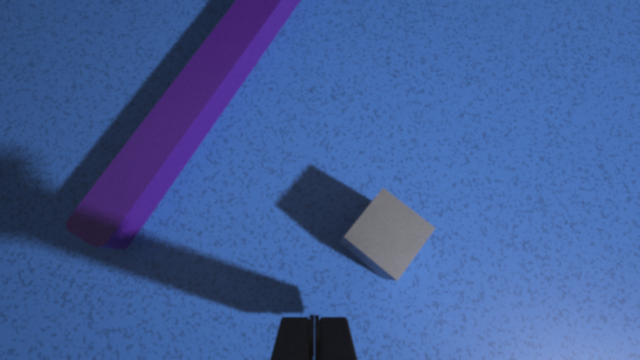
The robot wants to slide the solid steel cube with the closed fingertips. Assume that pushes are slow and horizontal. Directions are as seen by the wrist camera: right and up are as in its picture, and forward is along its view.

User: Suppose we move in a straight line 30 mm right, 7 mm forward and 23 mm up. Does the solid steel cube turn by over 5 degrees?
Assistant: Yes
